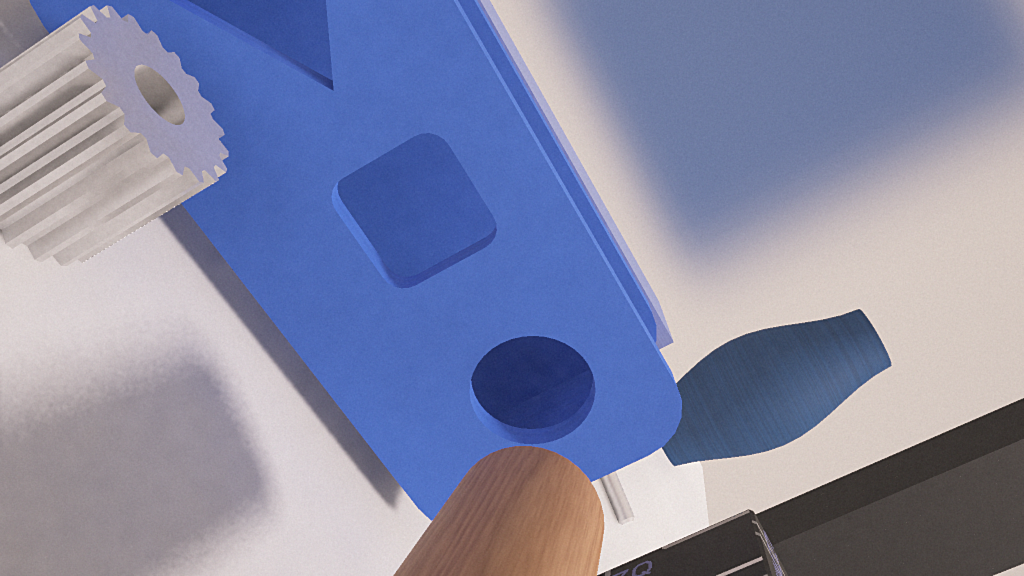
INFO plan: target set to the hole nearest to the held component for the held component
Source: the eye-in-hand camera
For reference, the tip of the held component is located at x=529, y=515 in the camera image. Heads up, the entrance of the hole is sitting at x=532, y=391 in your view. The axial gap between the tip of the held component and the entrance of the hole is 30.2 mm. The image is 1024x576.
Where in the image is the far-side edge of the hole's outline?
x=534, y=444
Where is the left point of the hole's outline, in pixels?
x=469, y=393
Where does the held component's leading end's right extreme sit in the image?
x=589, y=517
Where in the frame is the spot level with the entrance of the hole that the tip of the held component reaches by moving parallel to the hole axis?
x=526, y=394
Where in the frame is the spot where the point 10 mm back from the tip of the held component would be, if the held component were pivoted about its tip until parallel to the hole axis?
x=530, y=569
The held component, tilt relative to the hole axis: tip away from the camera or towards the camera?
away
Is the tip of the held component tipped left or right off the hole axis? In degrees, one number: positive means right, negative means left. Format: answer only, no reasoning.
9
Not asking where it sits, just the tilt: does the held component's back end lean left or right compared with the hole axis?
left
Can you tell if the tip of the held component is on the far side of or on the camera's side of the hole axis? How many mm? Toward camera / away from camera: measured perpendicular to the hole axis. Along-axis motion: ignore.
far side, 1 mm
